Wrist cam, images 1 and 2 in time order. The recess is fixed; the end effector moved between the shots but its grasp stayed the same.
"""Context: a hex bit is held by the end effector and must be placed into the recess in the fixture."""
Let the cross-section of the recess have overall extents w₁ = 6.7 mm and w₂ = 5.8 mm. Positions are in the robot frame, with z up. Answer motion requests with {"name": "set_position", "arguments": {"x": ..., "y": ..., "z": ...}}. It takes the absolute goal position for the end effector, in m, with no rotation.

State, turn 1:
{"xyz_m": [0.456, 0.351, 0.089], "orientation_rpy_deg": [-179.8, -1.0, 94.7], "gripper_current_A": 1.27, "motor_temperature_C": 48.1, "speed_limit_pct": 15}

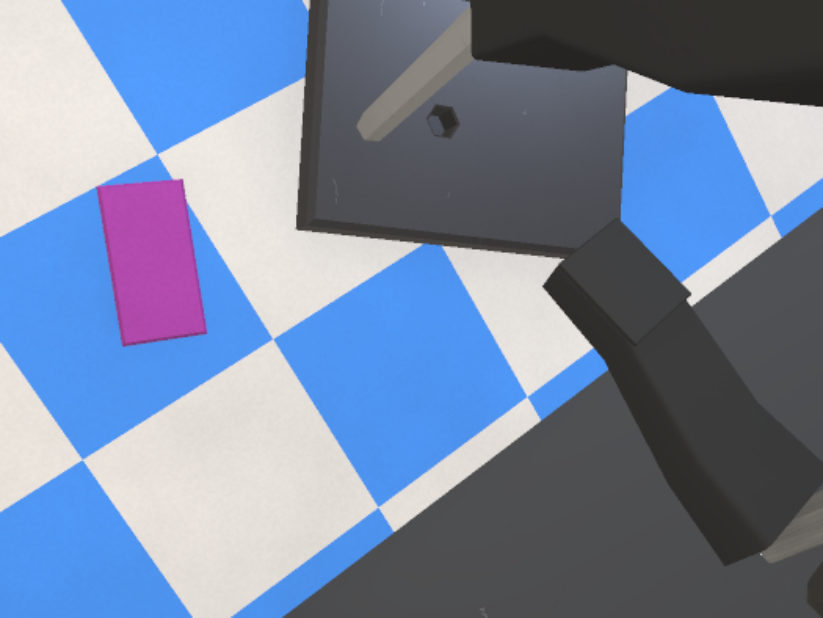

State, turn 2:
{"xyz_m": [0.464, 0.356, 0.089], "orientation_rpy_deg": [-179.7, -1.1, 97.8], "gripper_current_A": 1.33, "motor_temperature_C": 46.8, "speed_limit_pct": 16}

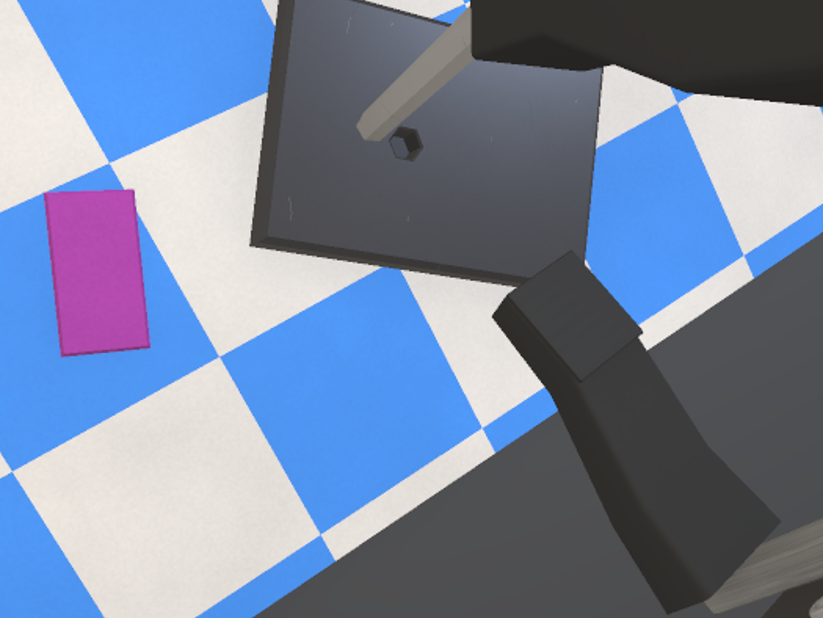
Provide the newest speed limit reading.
16%

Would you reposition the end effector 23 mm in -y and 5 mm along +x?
{"name": "set_position", "arguments": {"x": 0.469, "y": 0.333, "z": 0.089}}

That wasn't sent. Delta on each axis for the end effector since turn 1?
[0.008, 0.005, 0.000]
